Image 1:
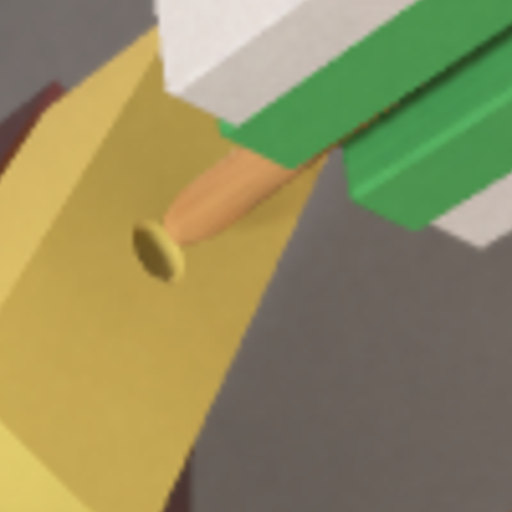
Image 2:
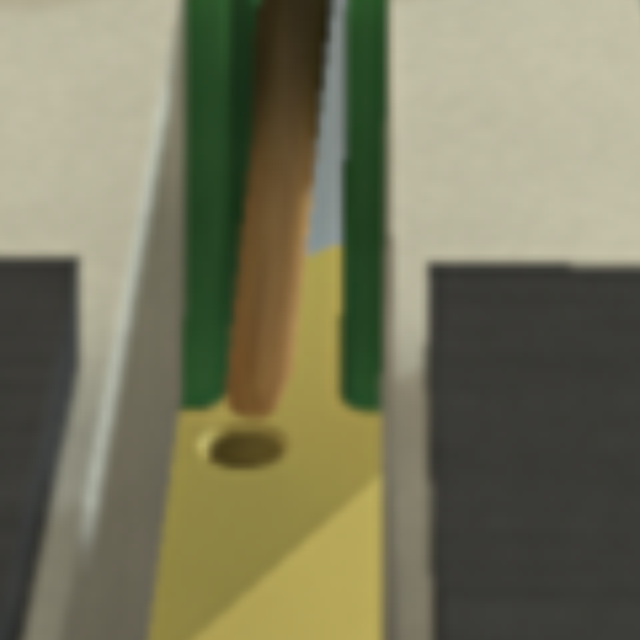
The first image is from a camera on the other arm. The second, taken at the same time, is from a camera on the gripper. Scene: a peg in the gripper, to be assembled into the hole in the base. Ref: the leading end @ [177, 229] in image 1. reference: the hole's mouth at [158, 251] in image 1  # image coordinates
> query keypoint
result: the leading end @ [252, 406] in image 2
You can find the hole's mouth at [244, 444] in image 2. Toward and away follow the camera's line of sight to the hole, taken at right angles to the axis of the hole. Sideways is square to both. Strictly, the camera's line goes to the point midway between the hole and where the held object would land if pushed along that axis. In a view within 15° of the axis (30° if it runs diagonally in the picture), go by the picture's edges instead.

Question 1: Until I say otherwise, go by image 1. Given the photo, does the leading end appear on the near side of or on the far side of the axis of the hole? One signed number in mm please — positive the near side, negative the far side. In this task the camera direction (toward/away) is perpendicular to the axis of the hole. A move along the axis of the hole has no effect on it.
0
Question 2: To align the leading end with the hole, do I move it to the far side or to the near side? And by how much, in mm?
0 mm
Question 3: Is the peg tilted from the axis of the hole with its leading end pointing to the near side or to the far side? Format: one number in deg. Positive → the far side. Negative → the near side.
4.9
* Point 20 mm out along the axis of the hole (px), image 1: [349, 123]
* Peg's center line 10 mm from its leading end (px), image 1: [263, 165]
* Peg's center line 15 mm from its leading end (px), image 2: [278, 166]
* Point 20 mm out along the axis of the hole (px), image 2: [247, 127]
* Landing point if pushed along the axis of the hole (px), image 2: [251, 448]
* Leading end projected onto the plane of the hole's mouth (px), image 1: [153, 245]
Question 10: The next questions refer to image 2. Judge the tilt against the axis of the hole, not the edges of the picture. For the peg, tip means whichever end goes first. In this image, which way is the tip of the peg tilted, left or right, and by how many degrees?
Left, 5.2 degrees
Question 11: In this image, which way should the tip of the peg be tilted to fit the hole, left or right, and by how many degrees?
Right, 5.2 degrees
